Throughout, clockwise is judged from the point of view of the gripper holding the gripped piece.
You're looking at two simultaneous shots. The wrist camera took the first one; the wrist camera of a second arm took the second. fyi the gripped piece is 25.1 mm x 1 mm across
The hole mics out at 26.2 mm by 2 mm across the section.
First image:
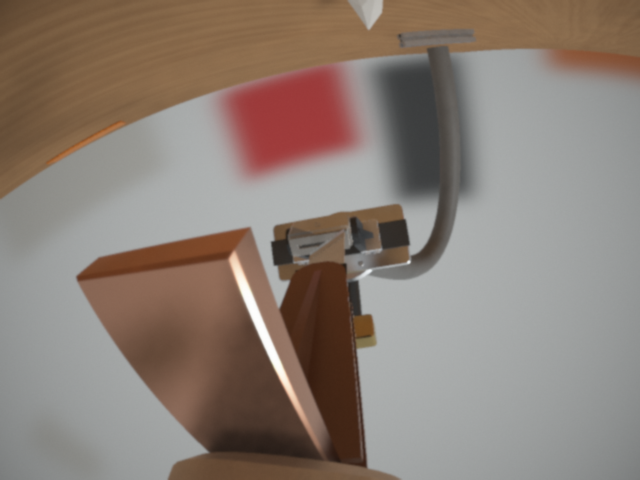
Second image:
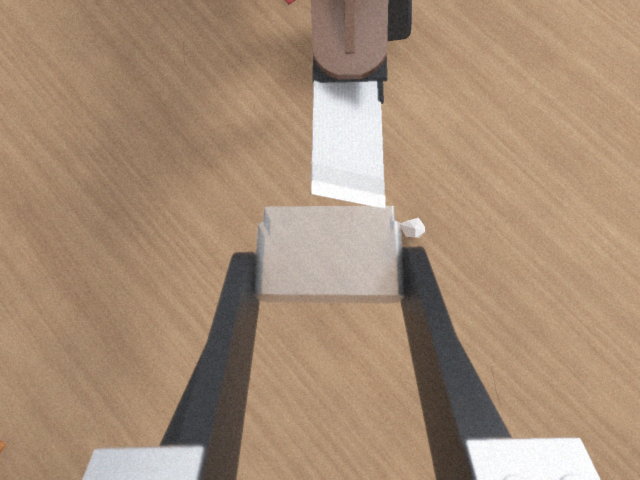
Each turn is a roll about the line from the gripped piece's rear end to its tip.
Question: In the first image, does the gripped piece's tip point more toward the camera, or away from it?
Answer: Away
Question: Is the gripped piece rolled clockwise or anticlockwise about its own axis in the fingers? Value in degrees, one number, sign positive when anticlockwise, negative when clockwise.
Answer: +28
